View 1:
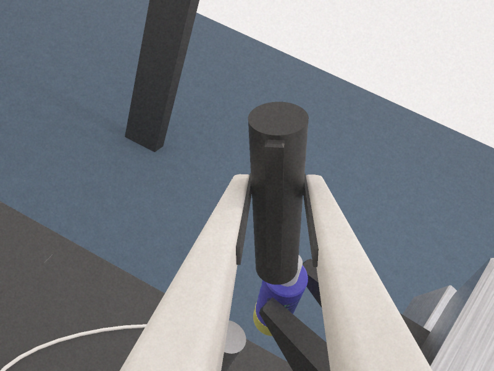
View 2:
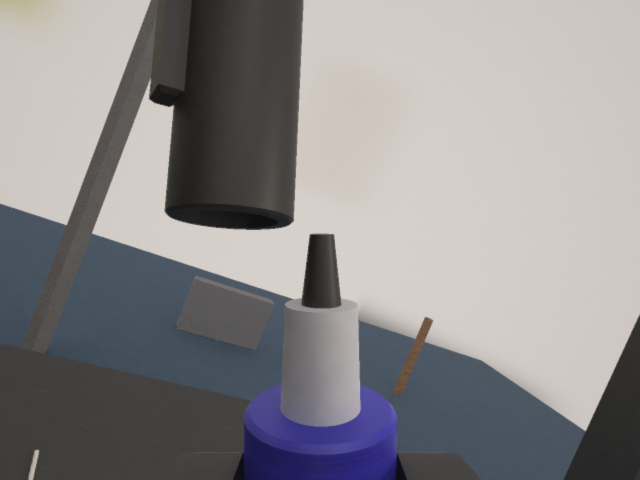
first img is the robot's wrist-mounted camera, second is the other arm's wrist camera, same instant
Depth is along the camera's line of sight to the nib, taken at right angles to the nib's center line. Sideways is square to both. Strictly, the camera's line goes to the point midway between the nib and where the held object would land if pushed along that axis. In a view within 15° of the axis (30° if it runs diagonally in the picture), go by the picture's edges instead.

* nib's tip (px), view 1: (295, 250)
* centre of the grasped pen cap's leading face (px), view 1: (276, 267)
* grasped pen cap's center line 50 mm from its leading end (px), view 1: (277, 144)
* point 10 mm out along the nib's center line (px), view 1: (300, 235)
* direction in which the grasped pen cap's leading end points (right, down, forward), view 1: [0.05, 0.73, 0.68]
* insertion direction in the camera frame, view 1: [-0.08, 0.62, 0.78]
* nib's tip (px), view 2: (321, 234)
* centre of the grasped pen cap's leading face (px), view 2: (230, 220)
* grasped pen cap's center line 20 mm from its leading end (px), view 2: (242, 49)
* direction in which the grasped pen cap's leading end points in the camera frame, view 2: [-0.04, 0.99, -0.13]
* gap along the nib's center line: 1 mm
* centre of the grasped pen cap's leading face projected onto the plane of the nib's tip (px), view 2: (231, 233)
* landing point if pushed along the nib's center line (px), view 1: (275, 269)
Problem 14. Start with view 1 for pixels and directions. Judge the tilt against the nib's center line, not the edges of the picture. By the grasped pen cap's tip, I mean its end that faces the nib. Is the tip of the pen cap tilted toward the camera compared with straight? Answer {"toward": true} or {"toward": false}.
{"toward": true}
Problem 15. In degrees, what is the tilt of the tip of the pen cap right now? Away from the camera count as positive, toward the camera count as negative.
-5.8°
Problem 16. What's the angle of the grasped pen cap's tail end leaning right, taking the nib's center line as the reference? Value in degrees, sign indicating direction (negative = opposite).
-9.7
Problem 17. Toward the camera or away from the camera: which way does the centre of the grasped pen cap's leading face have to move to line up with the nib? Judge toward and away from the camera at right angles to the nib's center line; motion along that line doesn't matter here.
away
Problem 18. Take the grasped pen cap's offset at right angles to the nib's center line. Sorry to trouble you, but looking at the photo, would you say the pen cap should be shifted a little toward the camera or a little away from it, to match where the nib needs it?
away
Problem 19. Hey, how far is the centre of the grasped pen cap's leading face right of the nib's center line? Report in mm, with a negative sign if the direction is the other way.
-4
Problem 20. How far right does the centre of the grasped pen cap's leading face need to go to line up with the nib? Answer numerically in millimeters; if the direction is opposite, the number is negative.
+4
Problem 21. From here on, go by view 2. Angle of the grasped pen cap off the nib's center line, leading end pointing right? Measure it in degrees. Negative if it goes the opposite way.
-2.7
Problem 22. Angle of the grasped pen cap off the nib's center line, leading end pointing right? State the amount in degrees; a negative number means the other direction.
-2.7
